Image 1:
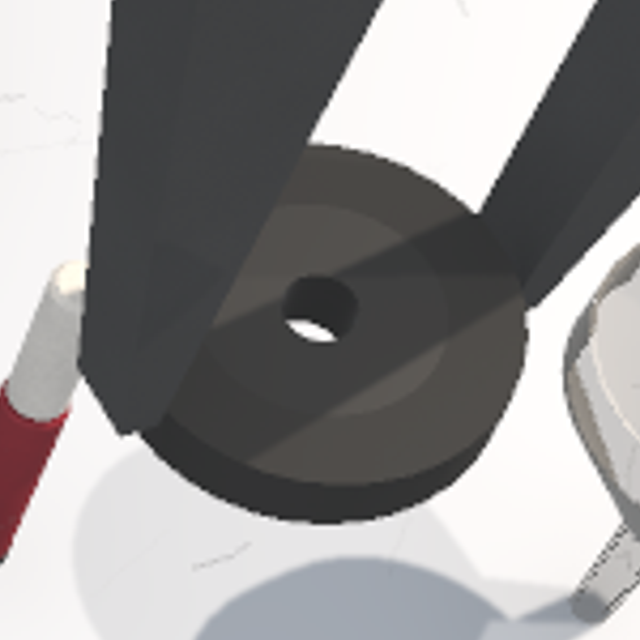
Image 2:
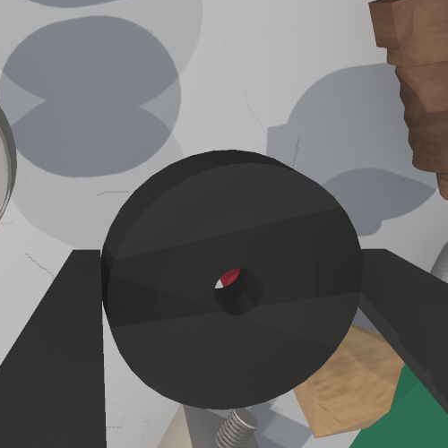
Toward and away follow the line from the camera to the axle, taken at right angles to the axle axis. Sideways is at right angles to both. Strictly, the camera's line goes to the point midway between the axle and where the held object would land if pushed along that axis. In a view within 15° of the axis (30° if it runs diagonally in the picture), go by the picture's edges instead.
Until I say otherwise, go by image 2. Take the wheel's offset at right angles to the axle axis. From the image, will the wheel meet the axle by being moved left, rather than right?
No

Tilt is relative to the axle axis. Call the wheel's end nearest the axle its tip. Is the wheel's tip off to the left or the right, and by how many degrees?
The left, 7°

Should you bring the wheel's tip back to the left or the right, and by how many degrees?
The right, 7°

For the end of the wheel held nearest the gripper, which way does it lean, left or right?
right

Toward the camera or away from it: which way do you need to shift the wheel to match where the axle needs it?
Away
